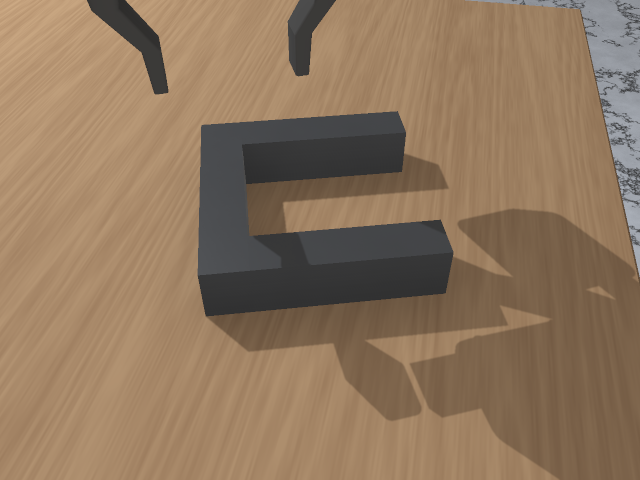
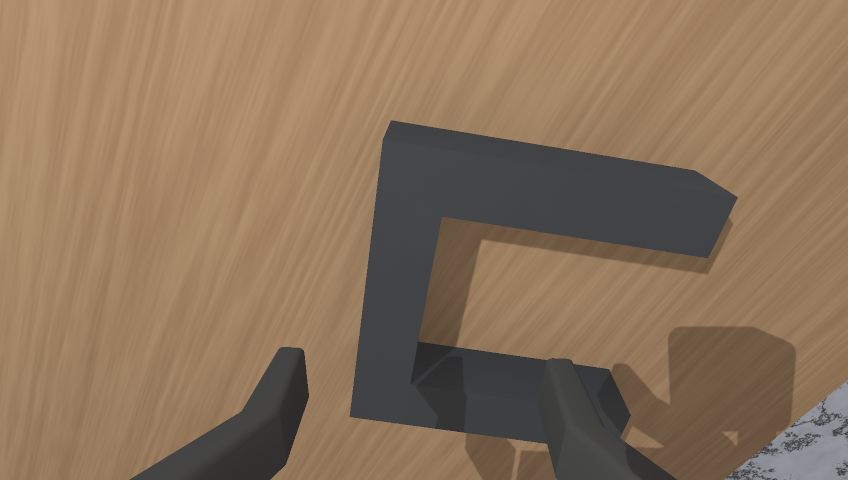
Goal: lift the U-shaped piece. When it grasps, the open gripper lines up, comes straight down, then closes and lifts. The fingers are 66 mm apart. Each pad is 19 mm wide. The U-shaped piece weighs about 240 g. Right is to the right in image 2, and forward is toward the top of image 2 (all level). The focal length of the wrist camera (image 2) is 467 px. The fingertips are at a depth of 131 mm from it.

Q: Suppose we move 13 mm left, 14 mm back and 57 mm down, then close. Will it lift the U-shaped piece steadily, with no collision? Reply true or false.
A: false
